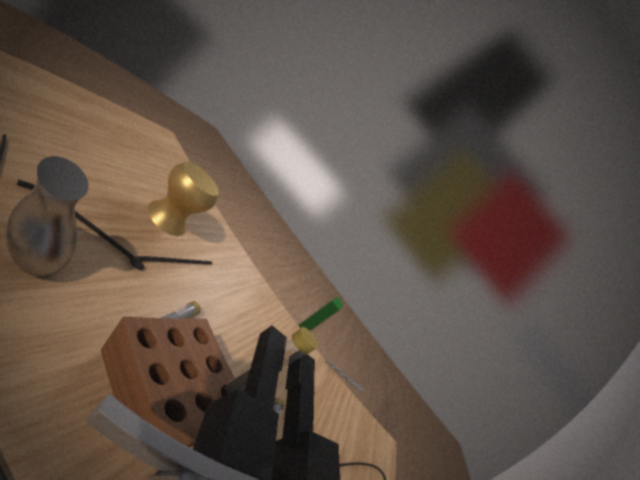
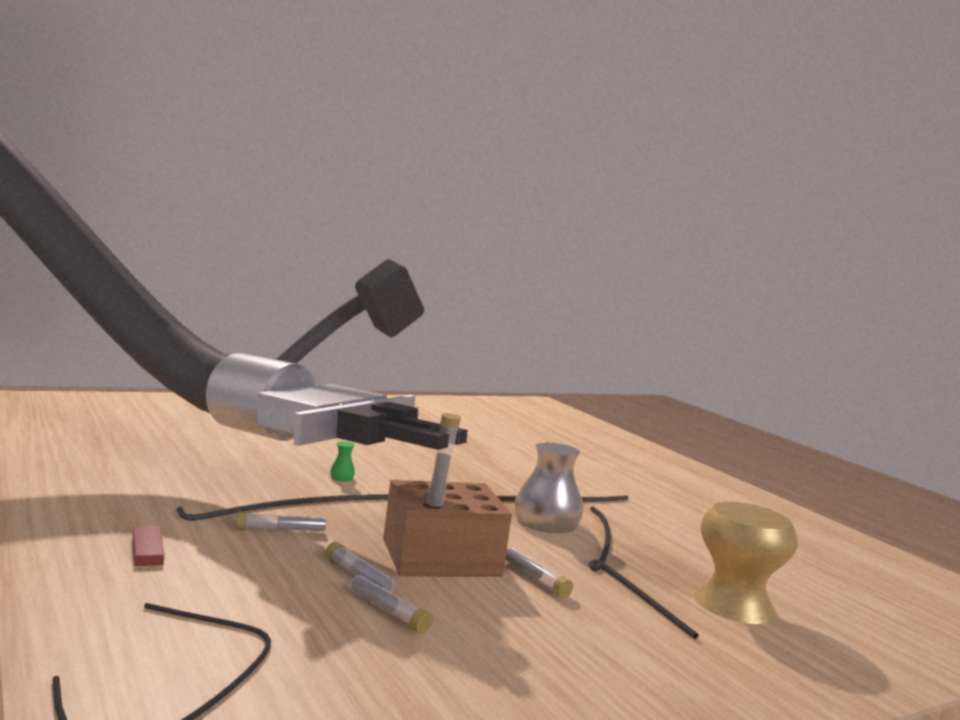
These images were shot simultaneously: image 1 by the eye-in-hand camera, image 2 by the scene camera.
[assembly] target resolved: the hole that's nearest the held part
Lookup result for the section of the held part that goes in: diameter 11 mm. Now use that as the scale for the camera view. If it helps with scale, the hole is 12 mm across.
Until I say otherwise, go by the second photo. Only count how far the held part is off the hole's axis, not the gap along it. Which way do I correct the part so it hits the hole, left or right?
left
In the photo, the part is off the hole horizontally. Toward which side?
The right side
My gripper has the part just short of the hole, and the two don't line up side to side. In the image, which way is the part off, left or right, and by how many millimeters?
Right, 2 mm
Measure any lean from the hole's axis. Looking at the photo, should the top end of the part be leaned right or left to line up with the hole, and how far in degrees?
Left, 3°
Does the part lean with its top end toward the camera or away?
toward
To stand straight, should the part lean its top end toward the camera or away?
away
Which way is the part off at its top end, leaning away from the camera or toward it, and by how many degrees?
Toward the camera, 2°
